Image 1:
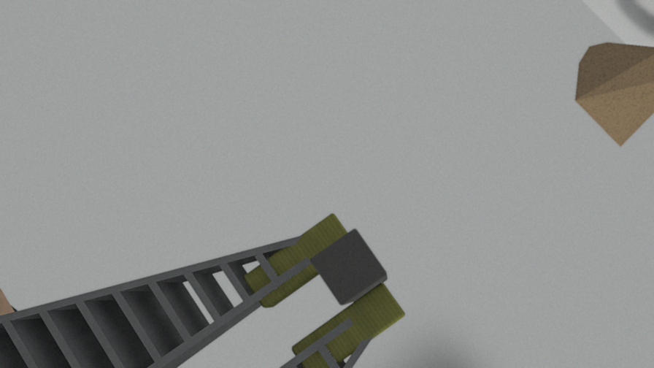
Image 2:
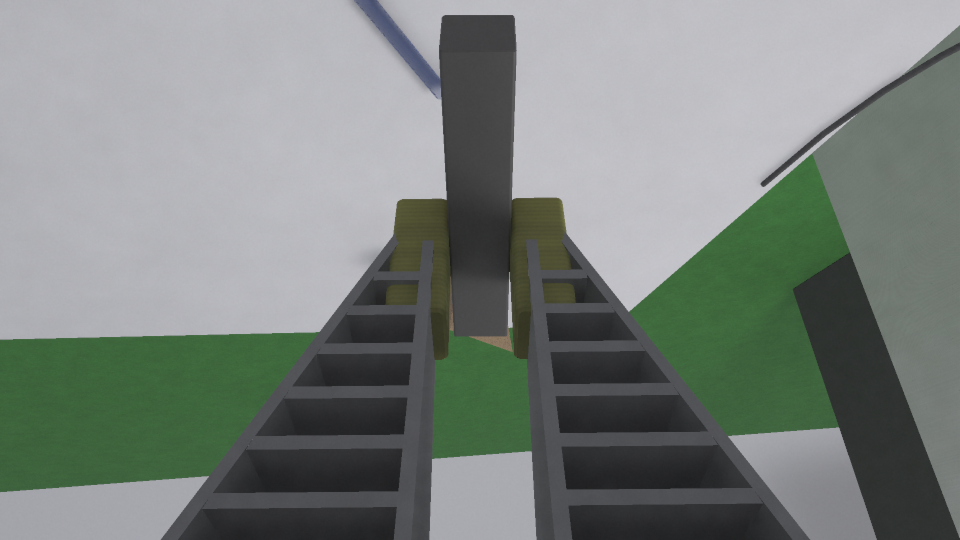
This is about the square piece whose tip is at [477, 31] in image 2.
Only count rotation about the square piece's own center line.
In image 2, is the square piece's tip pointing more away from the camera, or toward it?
Toward
